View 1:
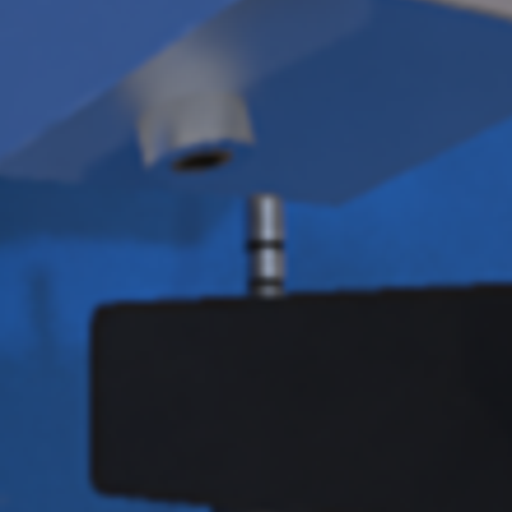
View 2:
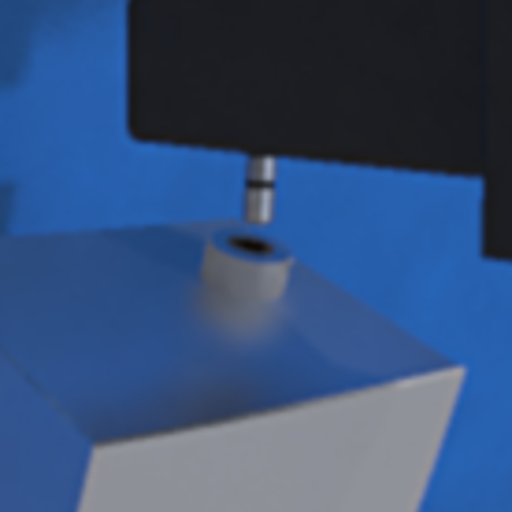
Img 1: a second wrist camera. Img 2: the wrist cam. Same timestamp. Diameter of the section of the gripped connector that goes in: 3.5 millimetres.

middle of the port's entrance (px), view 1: (201, 161)
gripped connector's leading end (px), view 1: (263, 195)
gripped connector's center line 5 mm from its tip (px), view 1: (264, 250)
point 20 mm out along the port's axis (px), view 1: (244, 368)
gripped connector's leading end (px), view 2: (256, 223)
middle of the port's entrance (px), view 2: (250, 245)
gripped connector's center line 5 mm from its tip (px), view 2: (259, 180)
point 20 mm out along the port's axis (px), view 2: (286, 86)
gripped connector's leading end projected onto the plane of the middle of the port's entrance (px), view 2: (248, 260)
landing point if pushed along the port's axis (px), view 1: (252, 149)

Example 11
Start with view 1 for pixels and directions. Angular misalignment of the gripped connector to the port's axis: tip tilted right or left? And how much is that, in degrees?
right, 11 degrees

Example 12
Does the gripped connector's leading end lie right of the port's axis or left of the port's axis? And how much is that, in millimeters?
right, 4.9 mm

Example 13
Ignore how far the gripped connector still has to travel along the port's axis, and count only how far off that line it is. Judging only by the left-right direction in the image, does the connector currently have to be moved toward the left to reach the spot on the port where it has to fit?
Yes

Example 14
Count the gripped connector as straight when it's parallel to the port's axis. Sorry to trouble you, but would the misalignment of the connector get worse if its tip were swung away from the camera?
No

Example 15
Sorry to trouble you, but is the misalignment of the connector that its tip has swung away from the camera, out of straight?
No

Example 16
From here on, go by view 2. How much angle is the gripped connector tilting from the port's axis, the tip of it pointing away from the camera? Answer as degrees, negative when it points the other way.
-11
